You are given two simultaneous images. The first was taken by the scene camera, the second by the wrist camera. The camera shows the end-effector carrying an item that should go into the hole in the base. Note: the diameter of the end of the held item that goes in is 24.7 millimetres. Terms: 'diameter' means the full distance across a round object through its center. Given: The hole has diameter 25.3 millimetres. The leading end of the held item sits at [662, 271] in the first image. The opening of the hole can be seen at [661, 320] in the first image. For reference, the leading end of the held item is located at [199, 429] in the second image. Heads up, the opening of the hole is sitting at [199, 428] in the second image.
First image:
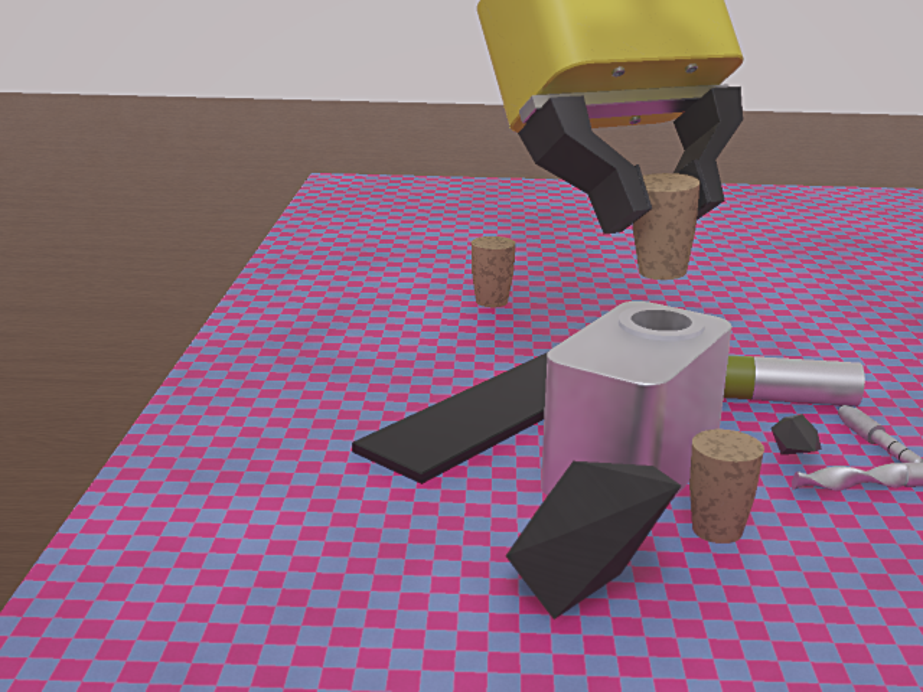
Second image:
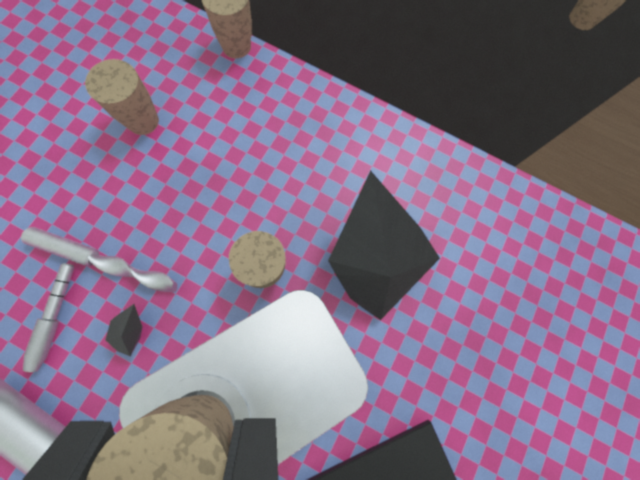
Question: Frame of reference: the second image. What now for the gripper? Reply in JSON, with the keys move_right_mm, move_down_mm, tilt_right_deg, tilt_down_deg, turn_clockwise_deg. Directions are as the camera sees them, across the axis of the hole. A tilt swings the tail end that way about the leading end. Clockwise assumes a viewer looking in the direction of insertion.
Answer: {"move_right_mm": -6.2, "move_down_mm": 6.1, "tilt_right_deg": -4, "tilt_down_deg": 0, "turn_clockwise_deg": 0}
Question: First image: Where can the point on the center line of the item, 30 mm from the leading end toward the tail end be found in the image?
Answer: [664, 199]
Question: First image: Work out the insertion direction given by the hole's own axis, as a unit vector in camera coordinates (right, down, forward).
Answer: [-0.02, 0.92, 0.39]
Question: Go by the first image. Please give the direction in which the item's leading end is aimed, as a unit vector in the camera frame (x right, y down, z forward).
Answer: [0.05, 0.91, 0.42]
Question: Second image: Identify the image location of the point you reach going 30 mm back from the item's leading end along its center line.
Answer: [169, 473]
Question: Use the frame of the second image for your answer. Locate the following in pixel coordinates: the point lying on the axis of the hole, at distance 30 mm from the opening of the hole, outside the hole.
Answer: [167, 462]
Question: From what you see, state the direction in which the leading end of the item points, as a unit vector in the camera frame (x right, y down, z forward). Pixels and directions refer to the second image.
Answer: [-0.13, 0.23, 0.97]
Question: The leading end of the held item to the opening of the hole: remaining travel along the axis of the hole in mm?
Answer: 23.9 mm
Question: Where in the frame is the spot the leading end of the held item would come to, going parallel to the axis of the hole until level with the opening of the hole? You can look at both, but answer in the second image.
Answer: [218, 409]
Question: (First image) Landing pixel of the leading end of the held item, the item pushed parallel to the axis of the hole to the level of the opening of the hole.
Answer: [657, 327]
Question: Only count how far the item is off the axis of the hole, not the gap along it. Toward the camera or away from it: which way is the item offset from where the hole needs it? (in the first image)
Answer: Toward
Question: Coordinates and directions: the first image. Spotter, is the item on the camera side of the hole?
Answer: Yes
